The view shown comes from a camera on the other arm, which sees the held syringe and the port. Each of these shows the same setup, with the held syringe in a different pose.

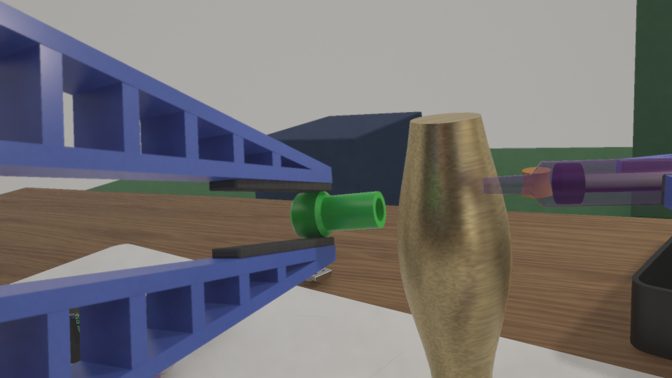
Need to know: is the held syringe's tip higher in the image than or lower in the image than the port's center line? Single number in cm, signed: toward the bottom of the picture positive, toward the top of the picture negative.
-0.42
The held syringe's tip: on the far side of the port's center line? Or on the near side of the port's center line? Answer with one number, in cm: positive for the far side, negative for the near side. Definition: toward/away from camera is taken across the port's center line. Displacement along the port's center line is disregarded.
2.99
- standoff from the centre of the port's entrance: 2.22 cm

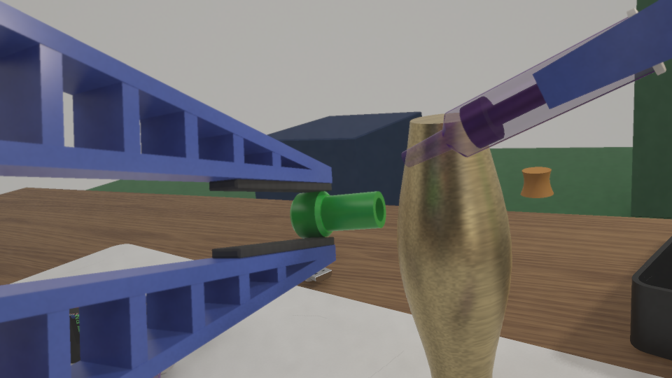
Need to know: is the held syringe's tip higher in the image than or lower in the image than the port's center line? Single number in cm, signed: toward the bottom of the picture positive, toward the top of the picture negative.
-1.29
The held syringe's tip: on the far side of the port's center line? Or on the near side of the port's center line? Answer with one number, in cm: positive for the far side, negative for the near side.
1.47
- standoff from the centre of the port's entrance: 0.42 cm

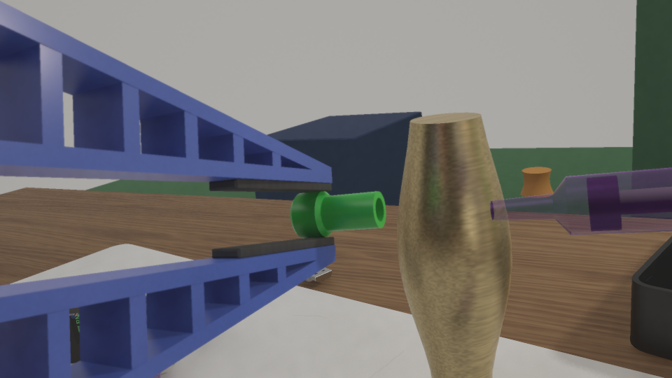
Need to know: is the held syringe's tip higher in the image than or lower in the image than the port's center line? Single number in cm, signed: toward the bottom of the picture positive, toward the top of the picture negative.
0.23
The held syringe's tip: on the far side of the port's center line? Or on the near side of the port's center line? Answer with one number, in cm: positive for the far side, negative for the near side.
0.06
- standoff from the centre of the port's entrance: 2.84 cm

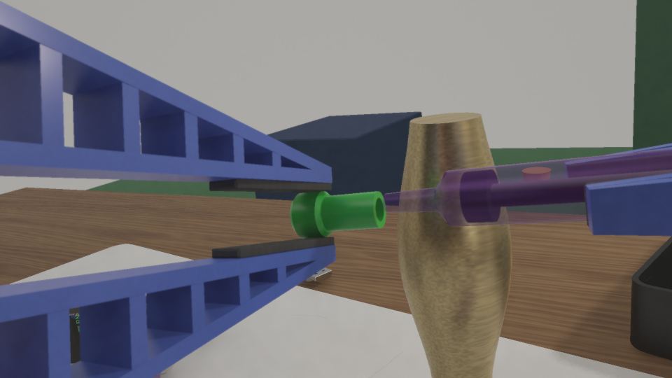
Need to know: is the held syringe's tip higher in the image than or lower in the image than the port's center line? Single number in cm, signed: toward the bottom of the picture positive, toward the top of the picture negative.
-0.16
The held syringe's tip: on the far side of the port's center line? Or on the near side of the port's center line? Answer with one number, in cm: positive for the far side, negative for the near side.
-0.34
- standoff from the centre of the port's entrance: 0.32 cm

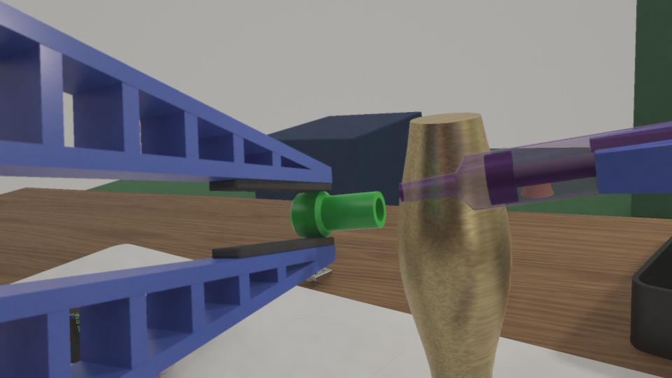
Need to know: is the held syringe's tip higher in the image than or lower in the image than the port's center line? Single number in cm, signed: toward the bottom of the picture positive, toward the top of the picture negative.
-0.38
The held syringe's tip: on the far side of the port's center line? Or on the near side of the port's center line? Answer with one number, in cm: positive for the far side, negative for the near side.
-0.44
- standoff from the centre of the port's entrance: 0.76 cm
